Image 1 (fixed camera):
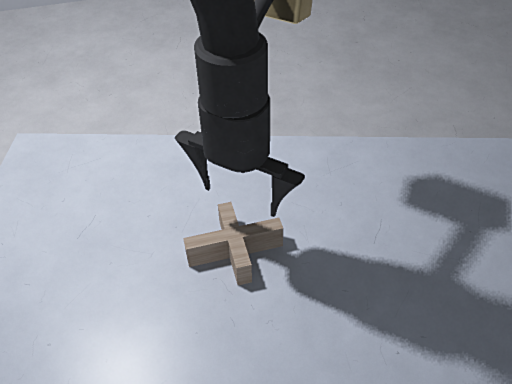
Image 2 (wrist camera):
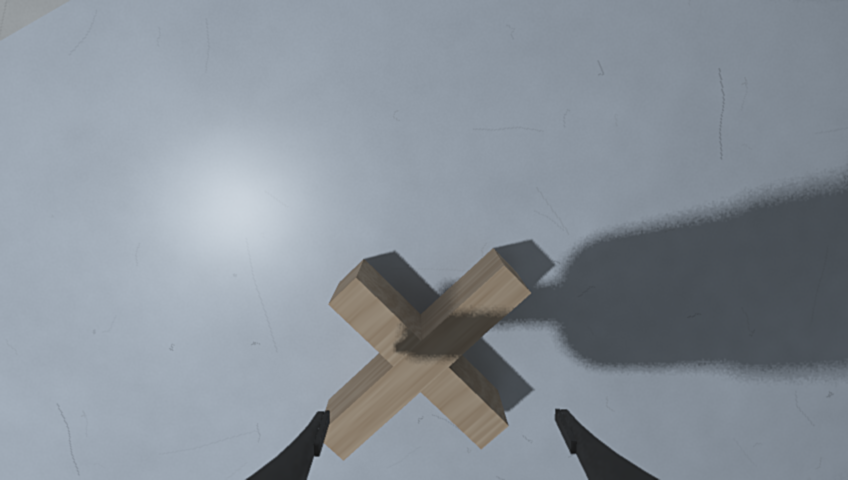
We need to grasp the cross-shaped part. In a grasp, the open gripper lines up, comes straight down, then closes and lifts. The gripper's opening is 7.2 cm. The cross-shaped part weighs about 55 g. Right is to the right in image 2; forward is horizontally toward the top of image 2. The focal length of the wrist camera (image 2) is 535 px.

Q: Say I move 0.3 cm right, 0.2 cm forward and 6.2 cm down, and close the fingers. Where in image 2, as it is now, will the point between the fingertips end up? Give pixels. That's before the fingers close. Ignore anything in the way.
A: (442, 335)

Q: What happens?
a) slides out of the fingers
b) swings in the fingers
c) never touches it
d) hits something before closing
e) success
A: e

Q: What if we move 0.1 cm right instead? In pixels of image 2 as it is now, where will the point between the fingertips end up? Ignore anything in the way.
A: (447, 414)

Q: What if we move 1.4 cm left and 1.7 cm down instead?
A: (400, 389)
